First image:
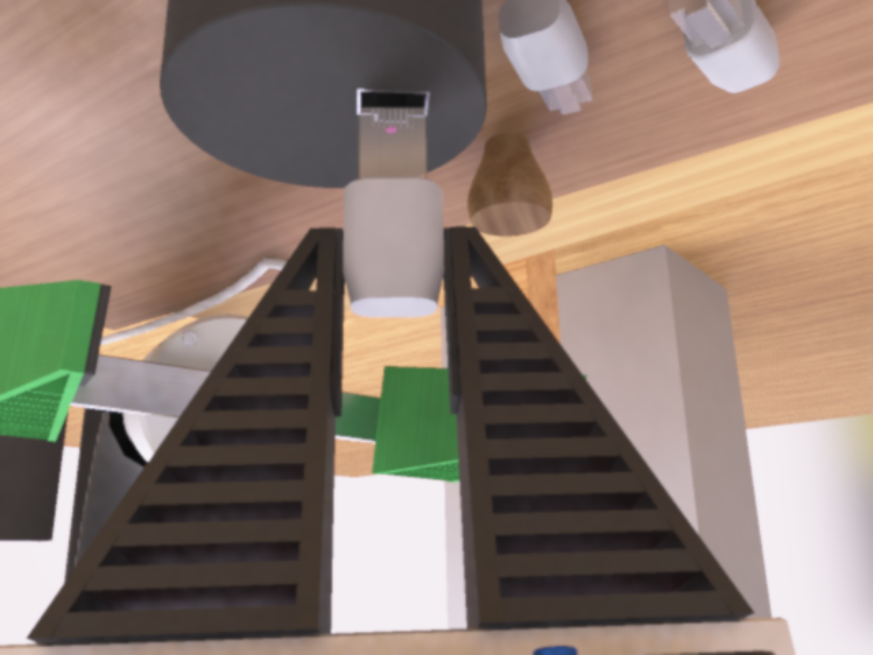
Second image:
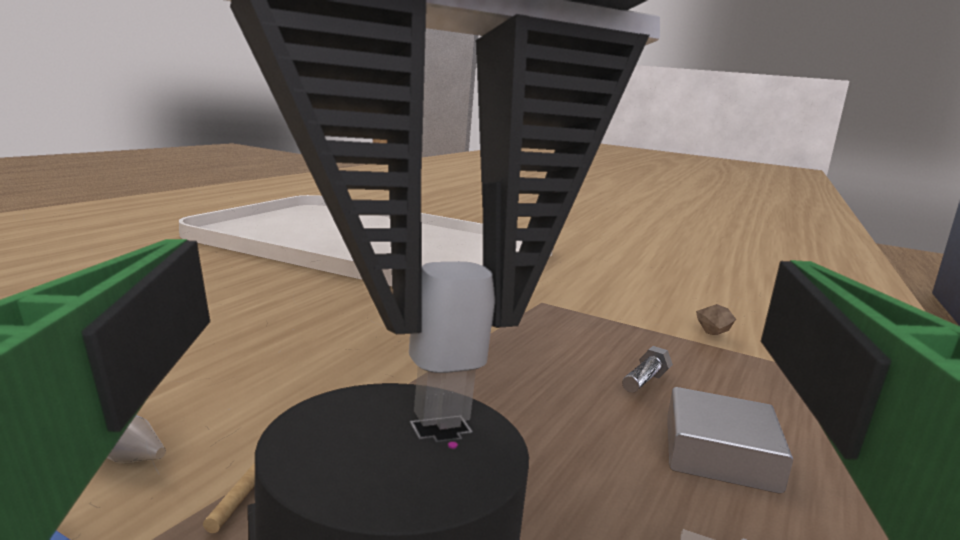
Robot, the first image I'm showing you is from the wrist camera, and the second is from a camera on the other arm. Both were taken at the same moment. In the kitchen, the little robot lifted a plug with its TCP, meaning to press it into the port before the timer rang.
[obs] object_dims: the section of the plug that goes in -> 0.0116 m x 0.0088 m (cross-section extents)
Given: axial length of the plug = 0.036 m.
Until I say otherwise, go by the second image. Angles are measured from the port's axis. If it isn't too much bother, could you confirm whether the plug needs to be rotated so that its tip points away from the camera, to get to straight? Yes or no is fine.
No
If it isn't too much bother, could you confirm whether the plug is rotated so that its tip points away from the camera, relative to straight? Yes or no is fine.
Yes
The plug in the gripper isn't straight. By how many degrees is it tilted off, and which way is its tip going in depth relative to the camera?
2°, tip away from the camera
